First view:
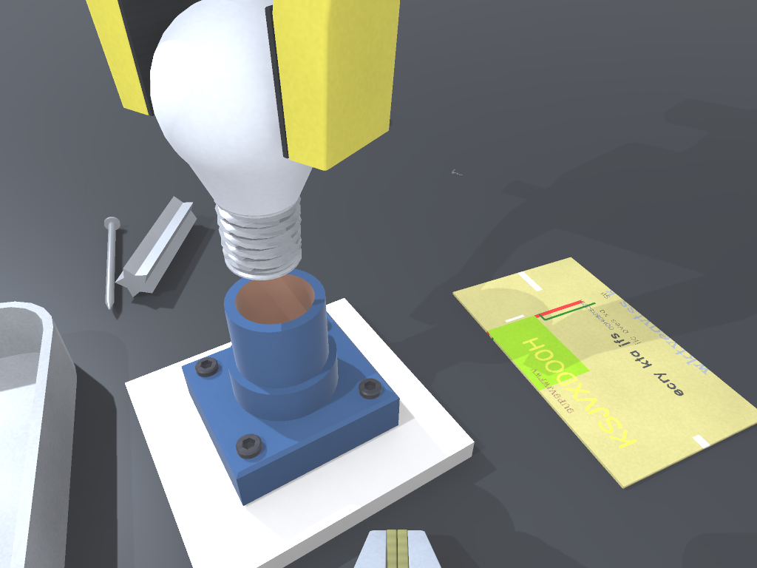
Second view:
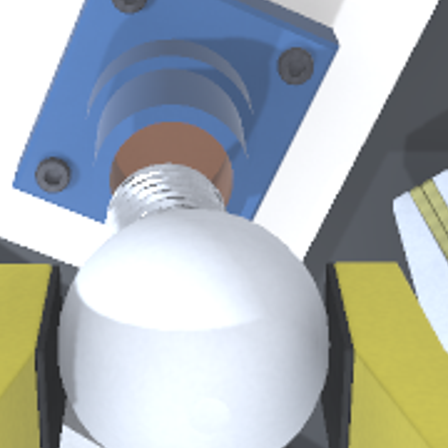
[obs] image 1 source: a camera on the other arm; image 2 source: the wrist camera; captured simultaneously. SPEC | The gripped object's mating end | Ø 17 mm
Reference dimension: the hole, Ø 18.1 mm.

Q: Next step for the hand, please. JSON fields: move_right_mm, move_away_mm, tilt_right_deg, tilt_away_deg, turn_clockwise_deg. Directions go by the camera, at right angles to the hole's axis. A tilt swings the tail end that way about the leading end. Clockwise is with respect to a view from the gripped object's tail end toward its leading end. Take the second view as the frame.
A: {"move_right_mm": 1.0, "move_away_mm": -0.9, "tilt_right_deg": -5, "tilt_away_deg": -2, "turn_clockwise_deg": 0}
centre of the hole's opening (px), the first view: (275, 297)
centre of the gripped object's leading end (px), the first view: (263, 256)
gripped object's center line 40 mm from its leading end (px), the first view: (245, 74)
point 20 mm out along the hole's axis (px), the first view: (265, 224)
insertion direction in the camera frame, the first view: [-0.01, 0.78, 0.62]
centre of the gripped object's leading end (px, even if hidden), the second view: (165, 217)
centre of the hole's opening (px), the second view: (171, 180)
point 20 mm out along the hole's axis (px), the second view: (173, 234)
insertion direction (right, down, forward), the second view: [-0.01, -0.46, 0.89]
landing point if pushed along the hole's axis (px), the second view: (164, 186)
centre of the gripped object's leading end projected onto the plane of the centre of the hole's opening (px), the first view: (269, 298)
